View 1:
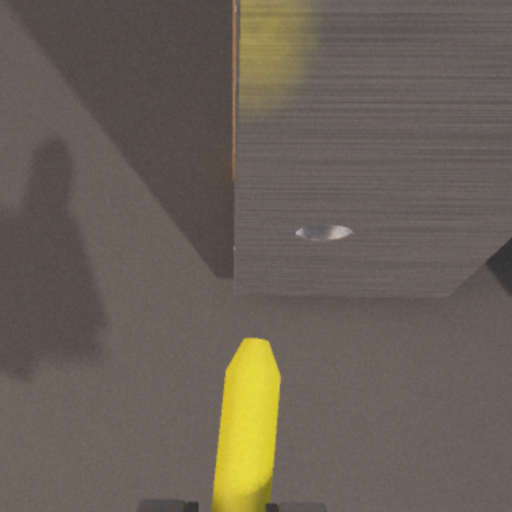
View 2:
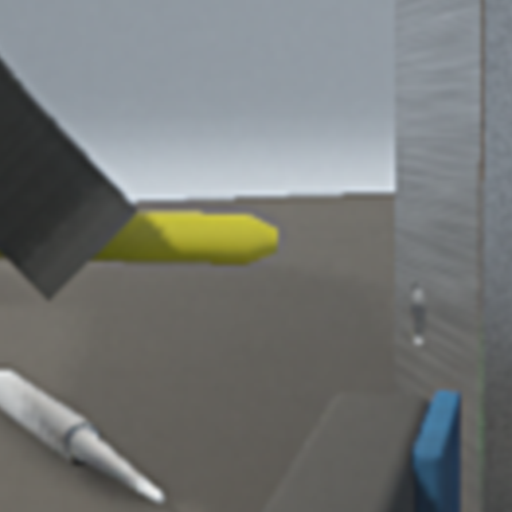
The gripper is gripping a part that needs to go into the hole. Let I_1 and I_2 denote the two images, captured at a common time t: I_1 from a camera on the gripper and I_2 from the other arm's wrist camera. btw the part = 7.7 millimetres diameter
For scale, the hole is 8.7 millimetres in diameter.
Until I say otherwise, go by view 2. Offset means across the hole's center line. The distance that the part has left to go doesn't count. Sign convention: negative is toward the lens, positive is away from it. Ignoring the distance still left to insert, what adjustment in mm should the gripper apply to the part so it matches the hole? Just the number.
-10
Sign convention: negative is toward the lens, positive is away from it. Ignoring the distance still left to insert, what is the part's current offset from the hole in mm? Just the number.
10
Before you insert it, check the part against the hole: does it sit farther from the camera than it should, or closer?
Farther
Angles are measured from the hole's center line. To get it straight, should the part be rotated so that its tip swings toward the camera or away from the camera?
Away from the camera
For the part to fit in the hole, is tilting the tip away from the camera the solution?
Yes
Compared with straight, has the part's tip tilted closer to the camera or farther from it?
Closer to the camera.
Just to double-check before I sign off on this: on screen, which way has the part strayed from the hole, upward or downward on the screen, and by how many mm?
Upward, 12 mm
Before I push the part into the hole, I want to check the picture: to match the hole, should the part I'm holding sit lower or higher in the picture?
lower
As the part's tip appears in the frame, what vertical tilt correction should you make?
Tip tilted up
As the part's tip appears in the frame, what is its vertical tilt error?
Tip tilted down
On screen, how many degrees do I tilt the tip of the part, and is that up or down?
3.0°, up
